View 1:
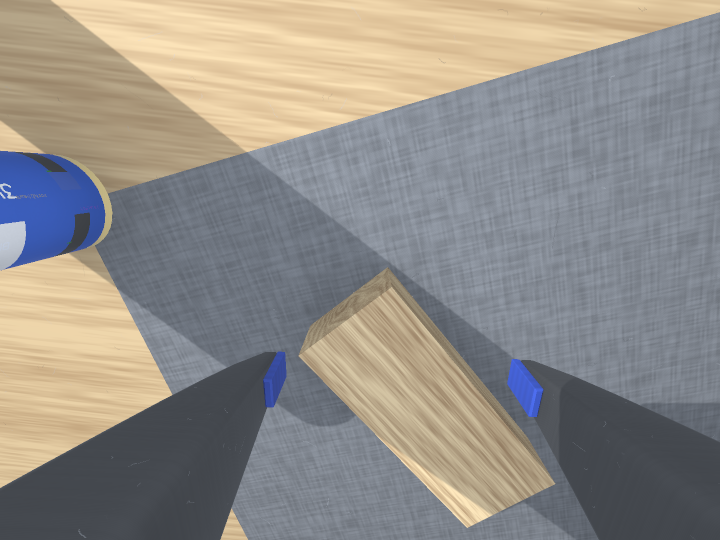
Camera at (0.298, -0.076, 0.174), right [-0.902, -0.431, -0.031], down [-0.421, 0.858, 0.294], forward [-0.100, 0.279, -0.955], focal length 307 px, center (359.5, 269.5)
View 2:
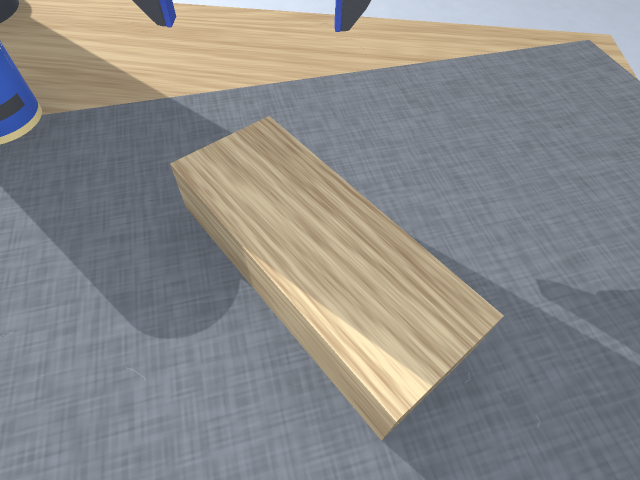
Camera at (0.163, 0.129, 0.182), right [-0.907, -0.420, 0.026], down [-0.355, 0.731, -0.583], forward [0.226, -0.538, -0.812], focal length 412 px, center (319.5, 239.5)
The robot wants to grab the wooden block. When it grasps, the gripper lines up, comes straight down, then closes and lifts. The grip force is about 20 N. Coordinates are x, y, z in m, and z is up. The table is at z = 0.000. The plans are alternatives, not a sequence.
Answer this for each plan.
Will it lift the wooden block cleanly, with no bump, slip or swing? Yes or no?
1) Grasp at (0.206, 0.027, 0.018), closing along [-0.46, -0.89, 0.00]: Yes
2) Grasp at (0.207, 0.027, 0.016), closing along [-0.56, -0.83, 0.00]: Yes
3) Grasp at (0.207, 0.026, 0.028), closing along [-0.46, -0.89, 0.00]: Yes
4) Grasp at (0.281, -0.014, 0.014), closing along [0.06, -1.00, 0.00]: No
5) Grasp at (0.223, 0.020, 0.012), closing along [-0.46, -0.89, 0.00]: Yes
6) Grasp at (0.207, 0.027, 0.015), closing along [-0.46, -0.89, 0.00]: Yes
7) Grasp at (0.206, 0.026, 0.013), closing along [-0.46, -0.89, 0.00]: Yes
